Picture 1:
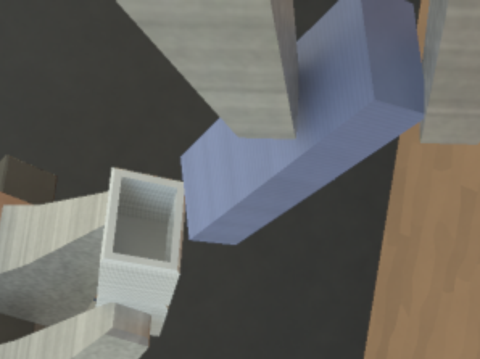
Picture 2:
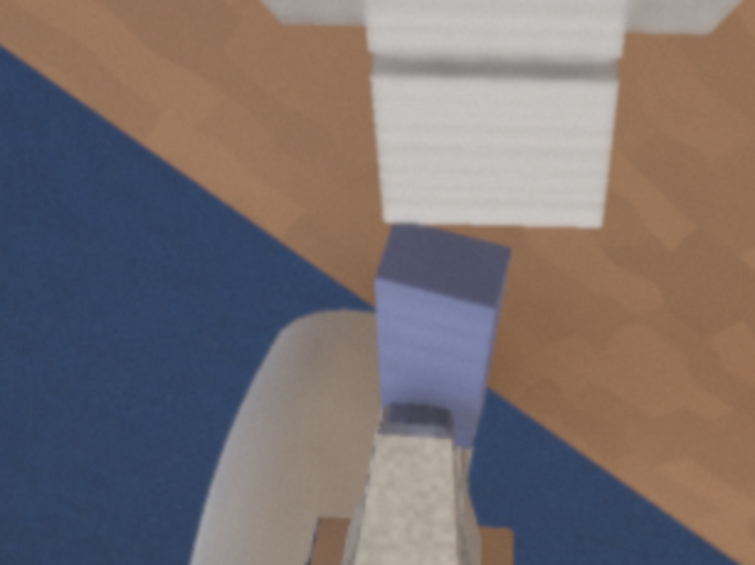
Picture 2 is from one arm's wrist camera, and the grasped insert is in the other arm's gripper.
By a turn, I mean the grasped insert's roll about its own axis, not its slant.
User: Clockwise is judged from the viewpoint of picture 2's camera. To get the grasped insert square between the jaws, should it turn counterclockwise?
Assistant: yes
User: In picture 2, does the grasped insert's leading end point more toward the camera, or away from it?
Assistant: toward
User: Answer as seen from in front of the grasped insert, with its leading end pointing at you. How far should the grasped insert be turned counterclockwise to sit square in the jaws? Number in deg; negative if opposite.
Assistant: 11
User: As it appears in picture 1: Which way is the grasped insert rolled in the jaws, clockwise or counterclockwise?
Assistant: counterclockwise
